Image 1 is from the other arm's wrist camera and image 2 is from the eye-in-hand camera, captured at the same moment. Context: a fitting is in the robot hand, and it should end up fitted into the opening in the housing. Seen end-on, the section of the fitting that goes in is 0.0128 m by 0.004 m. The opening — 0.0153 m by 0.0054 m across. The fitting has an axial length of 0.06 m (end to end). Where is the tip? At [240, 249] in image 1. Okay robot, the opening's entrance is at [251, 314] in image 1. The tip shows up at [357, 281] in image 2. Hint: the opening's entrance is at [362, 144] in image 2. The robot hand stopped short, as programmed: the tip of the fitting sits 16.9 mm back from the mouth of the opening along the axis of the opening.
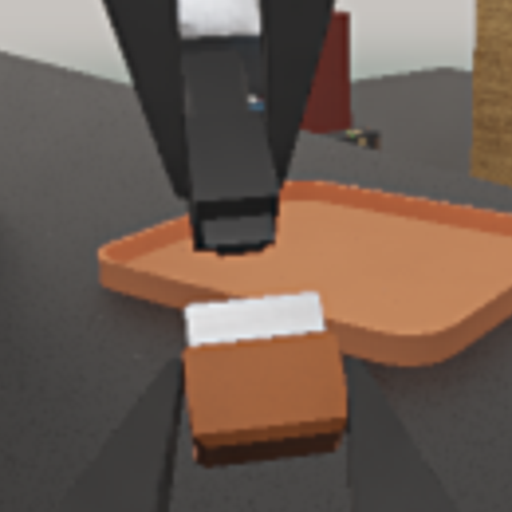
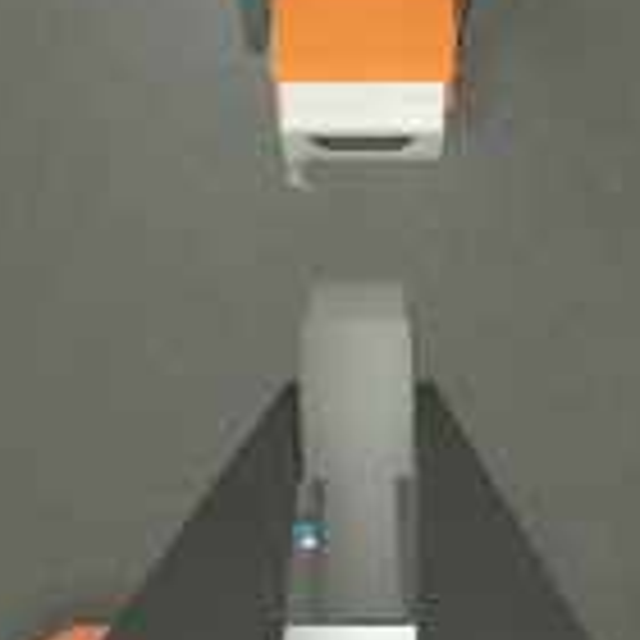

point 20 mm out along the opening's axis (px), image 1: [235, 210]
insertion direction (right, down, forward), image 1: [0.17, 0.86, -0.48]
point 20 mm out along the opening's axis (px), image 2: [362, 288]
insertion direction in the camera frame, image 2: [-0.02, -0.96, 0.27]
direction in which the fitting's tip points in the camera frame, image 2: [-0.02, -0.99, 0.12]
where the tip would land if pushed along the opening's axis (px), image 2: [358, 165]
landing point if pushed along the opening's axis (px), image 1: [253, 335]
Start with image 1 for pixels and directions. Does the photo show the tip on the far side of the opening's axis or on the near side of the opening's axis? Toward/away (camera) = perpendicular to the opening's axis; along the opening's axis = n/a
far side
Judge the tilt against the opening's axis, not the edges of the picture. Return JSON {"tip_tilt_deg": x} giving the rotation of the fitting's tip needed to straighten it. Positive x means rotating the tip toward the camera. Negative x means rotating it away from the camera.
{"tip_tilt_deg": -9}
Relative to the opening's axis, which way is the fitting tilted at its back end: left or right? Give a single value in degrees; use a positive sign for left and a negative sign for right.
1
